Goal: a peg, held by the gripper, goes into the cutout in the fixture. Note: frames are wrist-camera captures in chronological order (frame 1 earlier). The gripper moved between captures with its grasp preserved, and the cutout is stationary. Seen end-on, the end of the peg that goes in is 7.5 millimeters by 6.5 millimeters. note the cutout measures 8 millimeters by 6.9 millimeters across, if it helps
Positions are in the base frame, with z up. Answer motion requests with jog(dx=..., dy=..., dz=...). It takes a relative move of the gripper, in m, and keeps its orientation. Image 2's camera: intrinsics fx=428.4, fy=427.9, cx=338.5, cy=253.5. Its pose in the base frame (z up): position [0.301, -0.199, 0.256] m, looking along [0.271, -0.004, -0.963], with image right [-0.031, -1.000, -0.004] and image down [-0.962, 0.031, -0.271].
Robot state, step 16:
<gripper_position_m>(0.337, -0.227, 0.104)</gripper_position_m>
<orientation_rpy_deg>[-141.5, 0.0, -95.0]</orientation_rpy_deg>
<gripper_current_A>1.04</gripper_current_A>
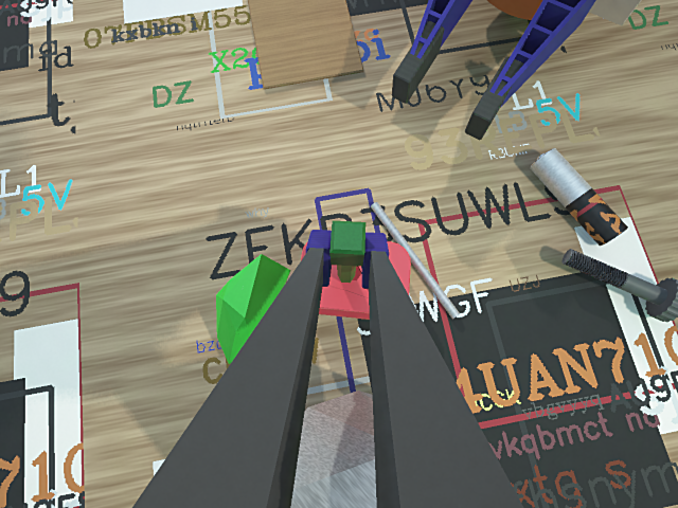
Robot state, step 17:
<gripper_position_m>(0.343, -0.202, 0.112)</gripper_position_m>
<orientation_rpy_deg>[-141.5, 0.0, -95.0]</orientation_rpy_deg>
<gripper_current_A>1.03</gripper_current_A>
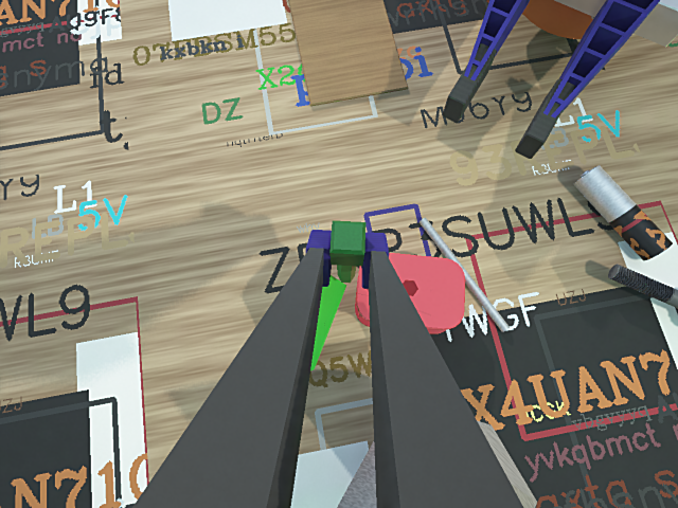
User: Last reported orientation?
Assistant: [-141.5, 0.0, -95.0]
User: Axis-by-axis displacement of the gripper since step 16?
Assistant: (0.006, 0.025, 0.008)
